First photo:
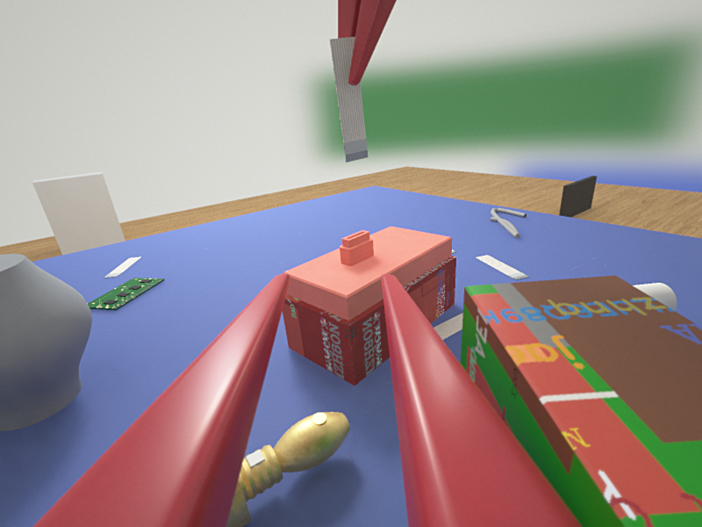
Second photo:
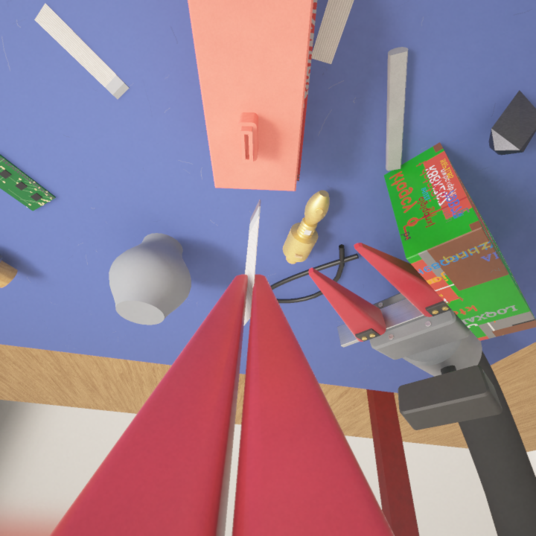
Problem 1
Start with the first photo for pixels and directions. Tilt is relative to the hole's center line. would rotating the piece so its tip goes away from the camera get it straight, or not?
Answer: no

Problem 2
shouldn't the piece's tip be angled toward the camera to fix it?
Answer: yes

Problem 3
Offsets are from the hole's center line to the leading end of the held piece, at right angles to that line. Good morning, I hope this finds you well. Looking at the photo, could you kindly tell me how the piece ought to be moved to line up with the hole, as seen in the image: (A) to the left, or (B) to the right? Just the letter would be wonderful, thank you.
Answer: A

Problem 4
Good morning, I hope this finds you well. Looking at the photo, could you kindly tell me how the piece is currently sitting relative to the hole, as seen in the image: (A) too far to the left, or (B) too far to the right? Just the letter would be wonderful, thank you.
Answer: B

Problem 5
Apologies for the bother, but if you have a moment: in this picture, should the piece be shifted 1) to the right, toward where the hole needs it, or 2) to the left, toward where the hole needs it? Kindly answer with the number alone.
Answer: 2

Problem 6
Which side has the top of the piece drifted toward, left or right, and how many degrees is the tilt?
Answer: Left, 3°

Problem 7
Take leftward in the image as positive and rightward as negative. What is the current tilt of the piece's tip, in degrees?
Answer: -3°

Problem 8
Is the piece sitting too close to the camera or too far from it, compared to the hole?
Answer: Too close
